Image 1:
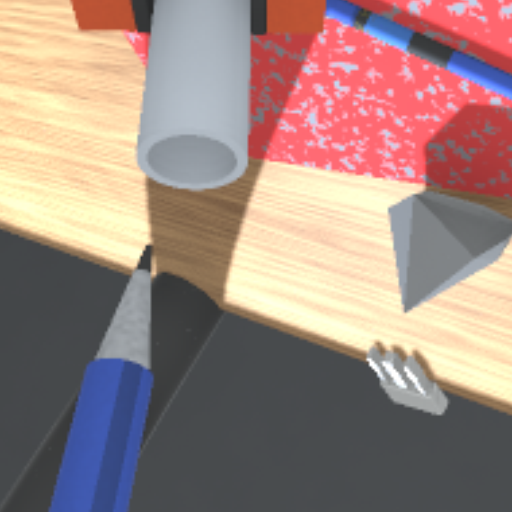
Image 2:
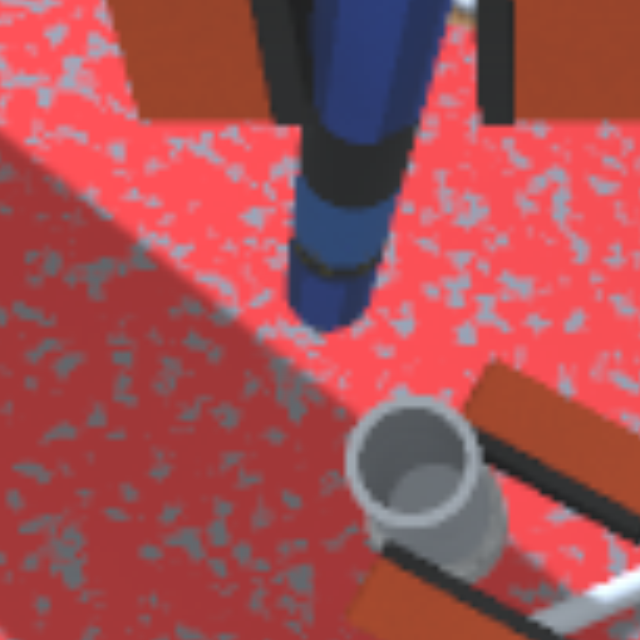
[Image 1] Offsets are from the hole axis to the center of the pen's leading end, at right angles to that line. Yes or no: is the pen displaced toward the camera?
No

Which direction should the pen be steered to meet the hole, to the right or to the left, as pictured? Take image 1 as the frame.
It should be steered to the right.

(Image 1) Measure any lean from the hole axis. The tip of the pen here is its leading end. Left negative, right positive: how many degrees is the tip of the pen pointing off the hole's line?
5.6°

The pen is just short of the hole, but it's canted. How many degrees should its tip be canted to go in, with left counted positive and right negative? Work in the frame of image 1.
+5.6°

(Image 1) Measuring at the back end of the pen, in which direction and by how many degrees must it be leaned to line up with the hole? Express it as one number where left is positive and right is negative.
-5.6°

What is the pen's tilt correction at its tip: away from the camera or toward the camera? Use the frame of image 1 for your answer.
The tip needs 6.9° toward the camera.

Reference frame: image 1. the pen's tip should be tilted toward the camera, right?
yes

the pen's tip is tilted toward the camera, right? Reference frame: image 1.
no
